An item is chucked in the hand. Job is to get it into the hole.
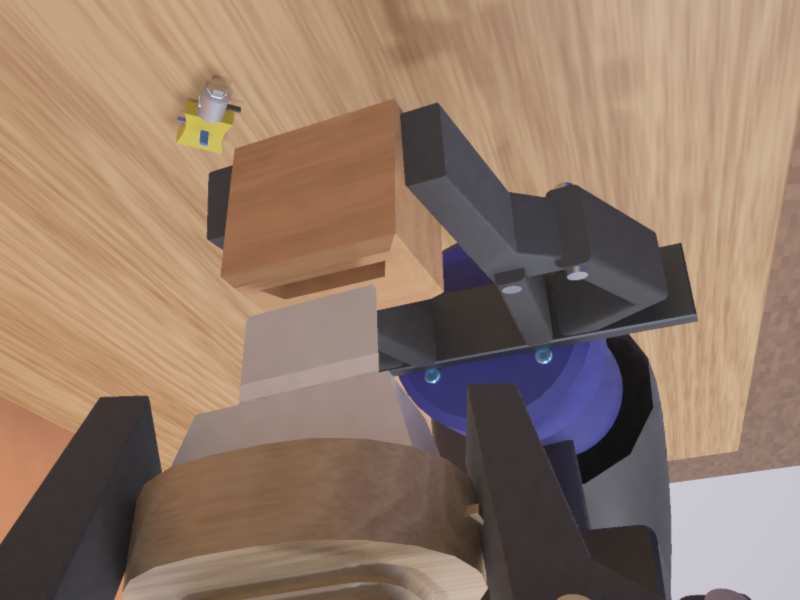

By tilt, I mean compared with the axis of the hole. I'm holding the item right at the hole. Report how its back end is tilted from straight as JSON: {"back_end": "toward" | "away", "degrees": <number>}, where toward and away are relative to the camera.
{"back_end": "toward", "degrees": 8}

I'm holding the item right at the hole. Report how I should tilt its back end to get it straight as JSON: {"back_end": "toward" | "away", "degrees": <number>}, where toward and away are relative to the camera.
{"back_end": "away", "degrees": 8}

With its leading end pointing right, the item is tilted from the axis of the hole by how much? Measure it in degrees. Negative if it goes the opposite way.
-1

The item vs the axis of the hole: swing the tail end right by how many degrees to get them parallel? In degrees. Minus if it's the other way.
-1

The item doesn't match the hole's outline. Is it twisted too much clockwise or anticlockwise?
clockwise

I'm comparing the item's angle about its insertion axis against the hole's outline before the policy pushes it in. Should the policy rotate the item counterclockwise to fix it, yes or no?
Yes.

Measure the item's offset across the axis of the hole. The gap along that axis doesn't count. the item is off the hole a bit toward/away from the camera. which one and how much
away, 1.0 mm

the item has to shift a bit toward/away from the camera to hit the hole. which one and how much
toward, 1.0 mm
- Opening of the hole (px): (327, 282)
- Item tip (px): (315, 307)
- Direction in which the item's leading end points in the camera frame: [-0.04, -0.81, 0.59]
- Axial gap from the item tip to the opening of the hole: 4.6 mm
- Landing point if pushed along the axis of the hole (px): (316, 284)
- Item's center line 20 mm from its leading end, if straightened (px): (310, 414)
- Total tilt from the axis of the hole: 8°
